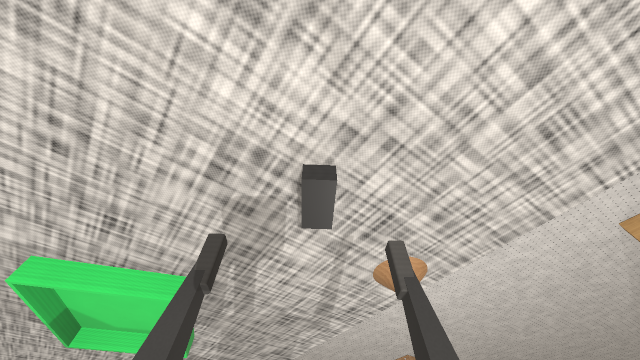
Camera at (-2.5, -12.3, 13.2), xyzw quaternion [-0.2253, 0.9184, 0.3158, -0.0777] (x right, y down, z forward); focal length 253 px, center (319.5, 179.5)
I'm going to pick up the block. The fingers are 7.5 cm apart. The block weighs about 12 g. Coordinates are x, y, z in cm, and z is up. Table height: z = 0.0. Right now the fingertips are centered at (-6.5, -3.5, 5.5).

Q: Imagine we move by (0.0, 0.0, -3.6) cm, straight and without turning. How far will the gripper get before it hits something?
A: All the way

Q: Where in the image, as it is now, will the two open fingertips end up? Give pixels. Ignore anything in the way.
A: (245, 188) and (373, 194)
